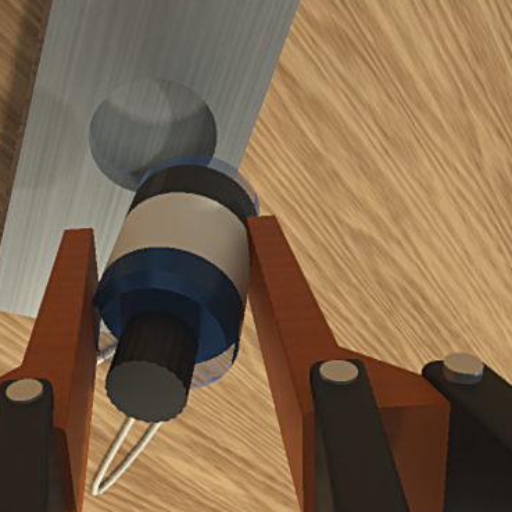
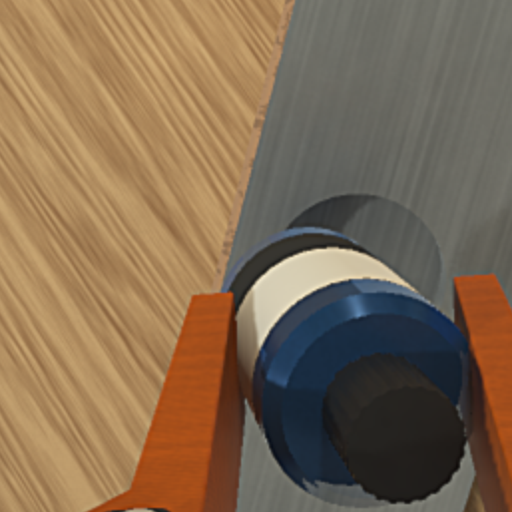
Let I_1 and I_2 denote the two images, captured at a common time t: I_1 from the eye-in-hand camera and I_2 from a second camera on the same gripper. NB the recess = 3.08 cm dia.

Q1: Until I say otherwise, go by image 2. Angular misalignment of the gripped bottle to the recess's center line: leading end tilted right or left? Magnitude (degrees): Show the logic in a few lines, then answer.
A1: Leading end at (301, 310)
50 mm back along its center line: (392, 426)
If it were straight, that would be at (295, 440)
The difference has a component of 97.1 px right
At about 9.1 px/mm, that's 97.1 / 9.1 = 10.7 mm
Its back end leans asin(10.7 / 50) = 12° that way, so its leading end points left
So: Left, 12°
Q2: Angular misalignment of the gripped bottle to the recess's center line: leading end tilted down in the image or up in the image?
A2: Down
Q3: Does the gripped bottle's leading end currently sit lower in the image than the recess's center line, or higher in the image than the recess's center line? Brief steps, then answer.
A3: Leading end at (301, 310), recess at (356, 281)
Gap along the axis ≈ 26.3 mm
Pushed straight in, it lands at (304, 267)
Its miss has a component of 13.5 px up in the image
Scale that way ≈ 5.59 px/mm
Offset = 13.5 / 5.59 = 2.4 mm
So: Higher
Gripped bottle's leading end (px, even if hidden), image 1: (198, 204)
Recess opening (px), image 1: (152, 138)
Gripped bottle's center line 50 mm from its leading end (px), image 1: (152, 367)
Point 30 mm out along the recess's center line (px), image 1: (155, 203)
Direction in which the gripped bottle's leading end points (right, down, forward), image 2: [-0.19, -0.19, 0.96]
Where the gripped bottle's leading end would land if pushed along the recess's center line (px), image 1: (190, 147)
